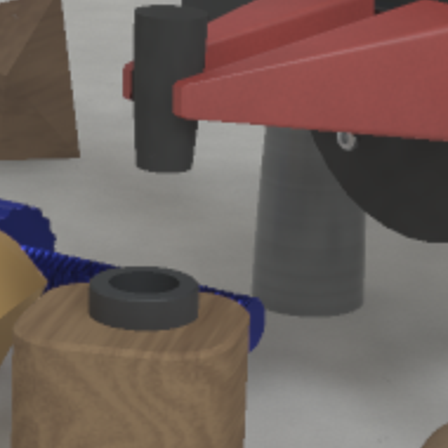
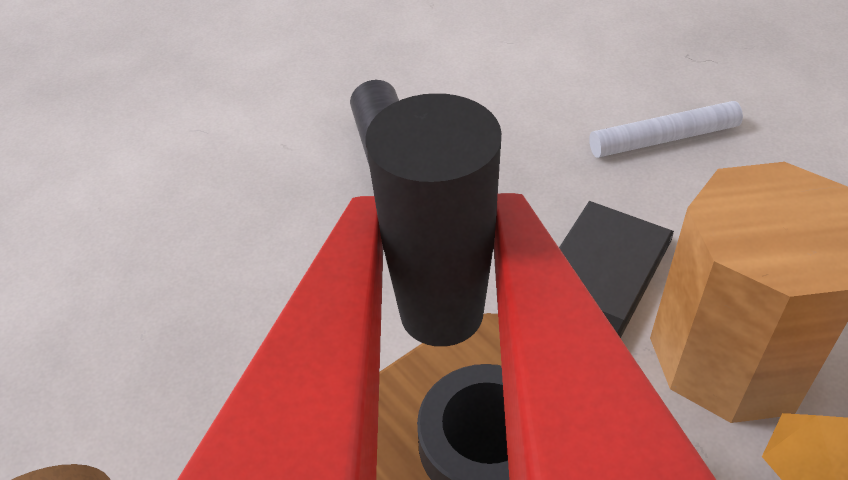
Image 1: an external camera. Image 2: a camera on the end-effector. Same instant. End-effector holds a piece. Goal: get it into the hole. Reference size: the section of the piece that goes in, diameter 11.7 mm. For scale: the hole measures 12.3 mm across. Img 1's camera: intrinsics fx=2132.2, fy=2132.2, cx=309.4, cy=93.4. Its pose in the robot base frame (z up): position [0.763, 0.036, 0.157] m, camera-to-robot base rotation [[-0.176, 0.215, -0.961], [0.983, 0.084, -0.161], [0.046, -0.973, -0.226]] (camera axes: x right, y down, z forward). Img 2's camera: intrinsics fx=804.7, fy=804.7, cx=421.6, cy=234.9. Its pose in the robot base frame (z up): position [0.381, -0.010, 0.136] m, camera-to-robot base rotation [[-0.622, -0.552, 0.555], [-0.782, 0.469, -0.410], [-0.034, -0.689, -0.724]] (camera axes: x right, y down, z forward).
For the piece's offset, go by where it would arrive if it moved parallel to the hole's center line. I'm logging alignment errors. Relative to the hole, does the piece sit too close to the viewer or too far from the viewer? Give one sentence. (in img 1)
It sits too close to the viewer.
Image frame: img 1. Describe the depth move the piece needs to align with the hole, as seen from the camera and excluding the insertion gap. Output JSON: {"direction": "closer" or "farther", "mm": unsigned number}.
{"direction": "farther", "mm": 5.3}
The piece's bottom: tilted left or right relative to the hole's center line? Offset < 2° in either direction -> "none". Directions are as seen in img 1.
none
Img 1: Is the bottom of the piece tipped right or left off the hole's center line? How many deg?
Left, 1°
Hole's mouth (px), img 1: (144, 282)
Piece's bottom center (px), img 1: (163, 165)
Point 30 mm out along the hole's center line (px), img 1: (149, 113)
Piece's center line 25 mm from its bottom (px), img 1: (171, 19)
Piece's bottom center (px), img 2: (441, 312)
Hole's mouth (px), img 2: (488, 421)
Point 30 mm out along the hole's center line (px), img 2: (495, 274)
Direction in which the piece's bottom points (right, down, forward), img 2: [0.05, 0.68, 0.73]
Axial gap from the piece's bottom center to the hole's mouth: 2.23 cm
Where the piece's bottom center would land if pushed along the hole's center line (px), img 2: (444, 415)
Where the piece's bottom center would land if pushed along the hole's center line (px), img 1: (159, 292)
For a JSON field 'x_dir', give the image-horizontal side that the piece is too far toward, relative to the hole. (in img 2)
left
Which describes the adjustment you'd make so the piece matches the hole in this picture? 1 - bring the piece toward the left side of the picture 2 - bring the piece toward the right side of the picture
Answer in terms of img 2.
2
